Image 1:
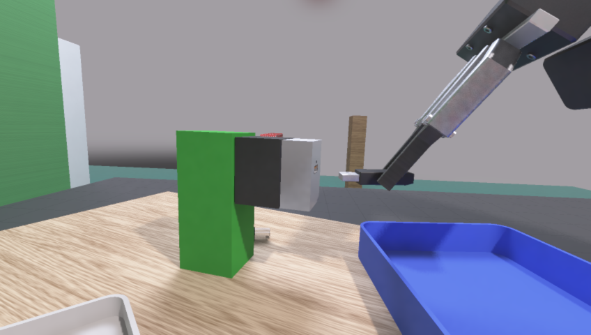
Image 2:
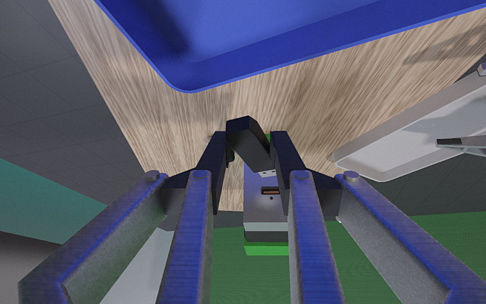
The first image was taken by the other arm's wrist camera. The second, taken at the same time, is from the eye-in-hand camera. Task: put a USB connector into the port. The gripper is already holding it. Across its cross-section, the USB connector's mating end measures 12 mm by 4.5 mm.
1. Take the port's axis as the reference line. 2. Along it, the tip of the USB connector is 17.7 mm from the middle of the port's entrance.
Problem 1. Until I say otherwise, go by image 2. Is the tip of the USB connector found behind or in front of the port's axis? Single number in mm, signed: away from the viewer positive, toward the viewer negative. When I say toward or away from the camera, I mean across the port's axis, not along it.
4

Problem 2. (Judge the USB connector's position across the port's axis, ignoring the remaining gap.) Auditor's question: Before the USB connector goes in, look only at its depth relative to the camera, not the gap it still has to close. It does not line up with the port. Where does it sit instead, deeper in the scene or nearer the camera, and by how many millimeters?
Deeper in the scene, 4 mm

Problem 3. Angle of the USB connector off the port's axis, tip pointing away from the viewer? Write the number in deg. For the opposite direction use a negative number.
3

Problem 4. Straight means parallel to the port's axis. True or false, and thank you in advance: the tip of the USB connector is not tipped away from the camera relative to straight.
False

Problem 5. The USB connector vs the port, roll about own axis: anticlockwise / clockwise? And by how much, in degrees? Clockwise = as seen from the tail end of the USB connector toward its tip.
0 degrees

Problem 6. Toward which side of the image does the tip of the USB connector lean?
Right

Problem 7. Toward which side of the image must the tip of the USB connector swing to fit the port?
Left
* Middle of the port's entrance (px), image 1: (316,169)
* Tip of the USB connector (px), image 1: (340,176)
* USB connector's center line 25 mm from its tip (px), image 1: (374,176)
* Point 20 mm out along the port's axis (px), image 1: (343,171)
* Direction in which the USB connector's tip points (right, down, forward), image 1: [-1.00, -0.02, -0.06]
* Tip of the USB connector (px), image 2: (271,172)
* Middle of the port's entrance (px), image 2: (271,190)
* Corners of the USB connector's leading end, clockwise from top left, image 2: (261,170), (281,167), (281,174), (262,177)
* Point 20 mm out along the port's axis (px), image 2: (272,177)
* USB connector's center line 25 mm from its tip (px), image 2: (257,152)
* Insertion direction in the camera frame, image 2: [0.07, 0.52, 0.85]
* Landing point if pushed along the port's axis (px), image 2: (270,184)
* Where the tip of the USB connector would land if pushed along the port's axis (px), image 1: (315,174)

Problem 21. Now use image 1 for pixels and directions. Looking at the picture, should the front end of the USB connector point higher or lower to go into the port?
higher
